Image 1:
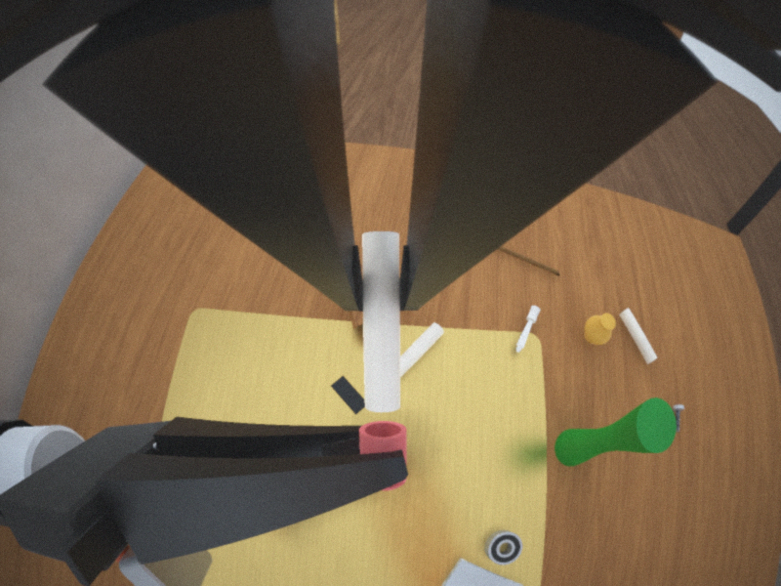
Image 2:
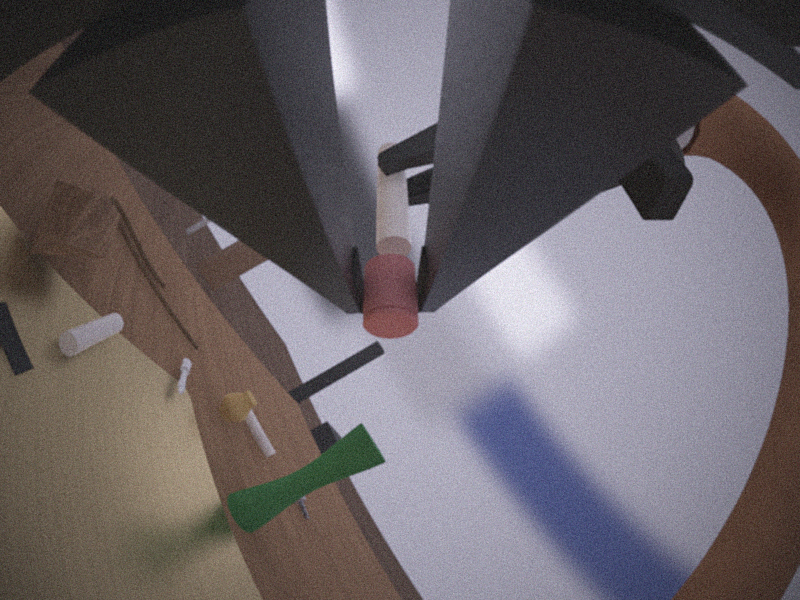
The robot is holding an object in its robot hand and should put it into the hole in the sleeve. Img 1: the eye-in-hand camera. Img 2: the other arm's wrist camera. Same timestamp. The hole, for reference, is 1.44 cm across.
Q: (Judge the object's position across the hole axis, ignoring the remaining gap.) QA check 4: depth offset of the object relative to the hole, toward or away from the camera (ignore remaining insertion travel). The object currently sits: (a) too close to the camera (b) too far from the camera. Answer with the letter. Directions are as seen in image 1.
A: a
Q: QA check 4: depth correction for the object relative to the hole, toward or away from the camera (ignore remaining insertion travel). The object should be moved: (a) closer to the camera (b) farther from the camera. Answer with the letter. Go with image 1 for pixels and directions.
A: b
